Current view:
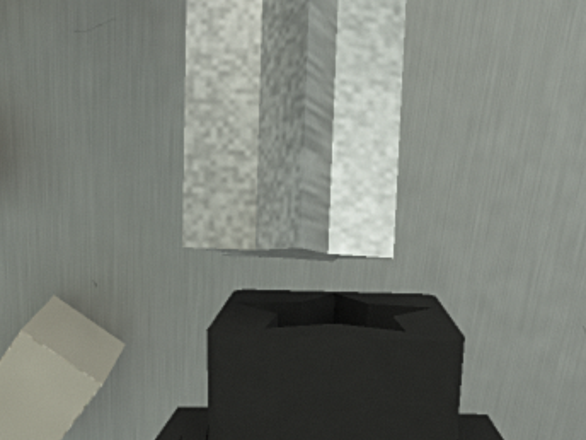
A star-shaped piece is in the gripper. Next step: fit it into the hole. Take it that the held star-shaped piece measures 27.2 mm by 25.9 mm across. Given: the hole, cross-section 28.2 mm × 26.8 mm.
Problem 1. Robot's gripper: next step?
Swing the star-shaped piece's back end 10 deg toward the camera, pivoting on its tip. Roll it 27 deg counterclockwise, as seen from its back end. Move the star-shaped piece 6.8 mm right. Then slide it straight in.
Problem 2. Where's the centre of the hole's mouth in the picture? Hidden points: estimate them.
(335, 311)
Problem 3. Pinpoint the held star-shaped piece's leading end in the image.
(286, 254)
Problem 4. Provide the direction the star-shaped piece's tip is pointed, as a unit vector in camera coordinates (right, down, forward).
[-0.04, 0.99, 0.13]
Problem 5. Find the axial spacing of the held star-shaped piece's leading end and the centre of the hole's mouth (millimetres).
7.6 mm
